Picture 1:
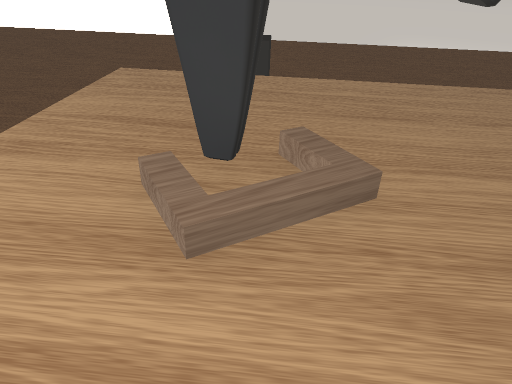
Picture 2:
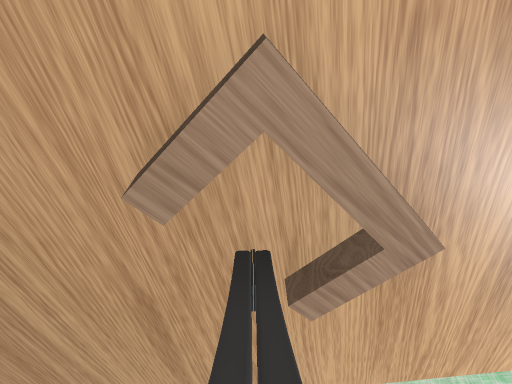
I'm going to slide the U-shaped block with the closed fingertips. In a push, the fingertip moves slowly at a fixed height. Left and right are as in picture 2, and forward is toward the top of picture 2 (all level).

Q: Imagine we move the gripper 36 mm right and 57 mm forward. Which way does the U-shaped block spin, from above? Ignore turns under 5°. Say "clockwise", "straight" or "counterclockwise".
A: straight

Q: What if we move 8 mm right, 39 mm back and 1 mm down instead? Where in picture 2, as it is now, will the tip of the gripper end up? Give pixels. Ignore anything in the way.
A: [270, 315]

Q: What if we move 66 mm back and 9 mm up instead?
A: [253, 365]

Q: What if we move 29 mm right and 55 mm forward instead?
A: [346, 134]
